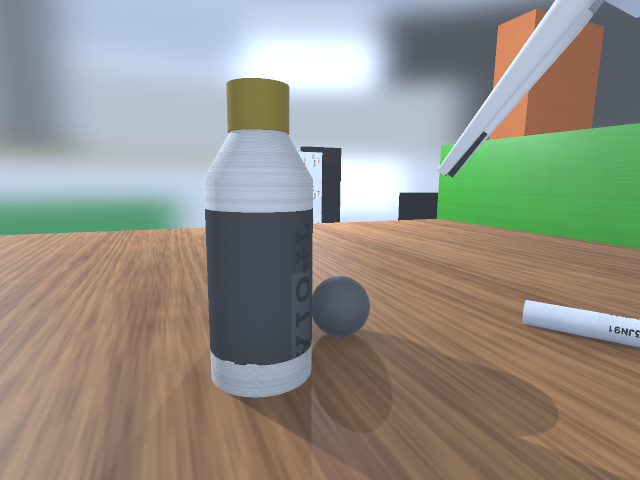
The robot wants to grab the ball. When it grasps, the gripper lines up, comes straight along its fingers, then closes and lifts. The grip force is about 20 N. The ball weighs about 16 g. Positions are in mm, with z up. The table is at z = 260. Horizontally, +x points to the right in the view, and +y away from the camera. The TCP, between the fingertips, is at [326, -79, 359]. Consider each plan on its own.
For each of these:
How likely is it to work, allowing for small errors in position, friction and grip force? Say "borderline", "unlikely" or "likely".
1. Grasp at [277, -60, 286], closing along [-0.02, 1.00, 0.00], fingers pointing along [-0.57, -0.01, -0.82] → borderline
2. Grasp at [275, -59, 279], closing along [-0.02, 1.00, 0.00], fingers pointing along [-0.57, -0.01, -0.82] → likely
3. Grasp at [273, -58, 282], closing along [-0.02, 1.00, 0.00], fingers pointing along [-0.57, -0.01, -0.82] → likely
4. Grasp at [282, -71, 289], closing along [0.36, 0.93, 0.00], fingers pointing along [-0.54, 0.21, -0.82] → unlikely
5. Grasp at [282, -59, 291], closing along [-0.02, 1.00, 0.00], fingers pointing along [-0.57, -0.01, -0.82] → unlikely
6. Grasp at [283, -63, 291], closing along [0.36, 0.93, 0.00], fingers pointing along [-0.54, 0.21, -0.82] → unlikely
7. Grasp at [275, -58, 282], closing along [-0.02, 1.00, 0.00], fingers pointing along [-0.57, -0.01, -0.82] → likely
